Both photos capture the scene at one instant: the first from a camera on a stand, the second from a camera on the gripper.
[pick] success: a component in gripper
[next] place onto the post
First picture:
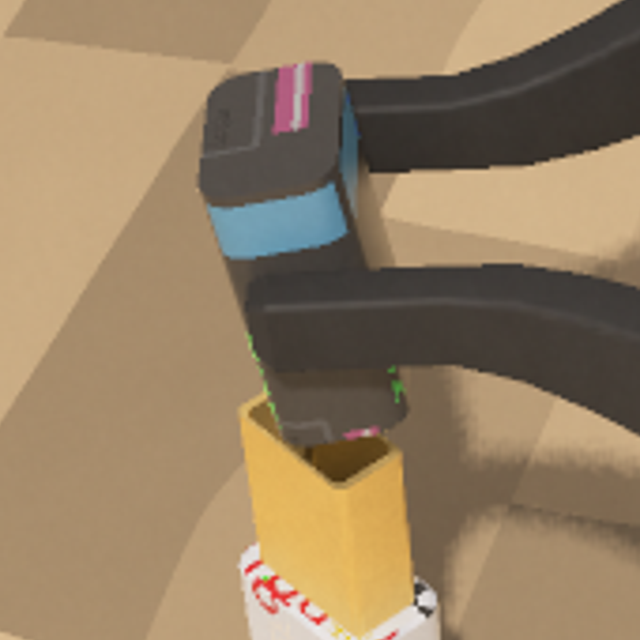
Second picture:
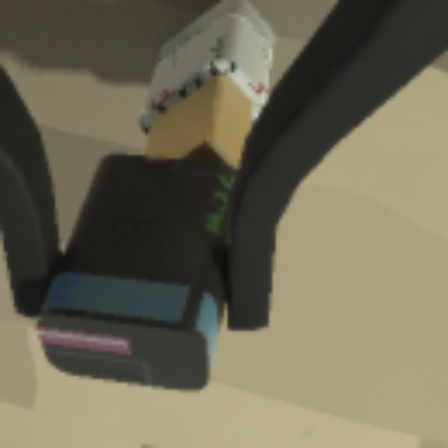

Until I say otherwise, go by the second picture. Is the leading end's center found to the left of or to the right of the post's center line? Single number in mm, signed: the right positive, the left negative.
-2

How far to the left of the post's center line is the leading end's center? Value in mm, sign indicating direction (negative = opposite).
2

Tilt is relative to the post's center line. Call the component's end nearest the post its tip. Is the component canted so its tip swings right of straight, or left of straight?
Right

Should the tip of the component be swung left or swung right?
It should be swung left.

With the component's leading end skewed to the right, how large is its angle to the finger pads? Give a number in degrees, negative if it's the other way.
7

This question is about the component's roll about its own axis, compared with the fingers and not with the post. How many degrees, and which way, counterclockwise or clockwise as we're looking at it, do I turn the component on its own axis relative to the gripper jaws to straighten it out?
3 degrees clockwise

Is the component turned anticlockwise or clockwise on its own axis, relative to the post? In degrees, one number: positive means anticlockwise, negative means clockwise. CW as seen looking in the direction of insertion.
-40

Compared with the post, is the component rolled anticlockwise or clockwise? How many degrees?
Clockwise, 40°

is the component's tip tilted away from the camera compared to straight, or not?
no

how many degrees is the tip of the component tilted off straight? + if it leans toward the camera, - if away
+10°

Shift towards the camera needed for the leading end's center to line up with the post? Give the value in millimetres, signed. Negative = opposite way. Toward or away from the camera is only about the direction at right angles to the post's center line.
-3
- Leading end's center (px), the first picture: (346, 375)
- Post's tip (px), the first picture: (318, 431)
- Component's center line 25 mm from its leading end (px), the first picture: (281, 162)
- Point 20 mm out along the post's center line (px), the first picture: (299, 275)
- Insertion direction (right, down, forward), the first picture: [0.00, 0.71, 0.71]
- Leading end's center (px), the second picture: (172, 189)
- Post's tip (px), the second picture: (187, 184)
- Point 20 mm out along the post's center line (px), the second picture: (169, 271)
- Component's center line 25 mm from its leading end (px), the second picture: (130, 329)
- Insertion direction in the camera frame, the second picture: [0.10, -0.73, 0.68]
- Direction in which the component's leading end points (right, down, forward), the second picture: [0.19, -0.82, 0.55]
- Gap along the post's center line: 6 mm
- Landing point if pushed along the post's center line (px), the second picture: (178, 166)
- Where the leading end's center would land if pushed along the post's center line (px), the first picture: (352, 421)
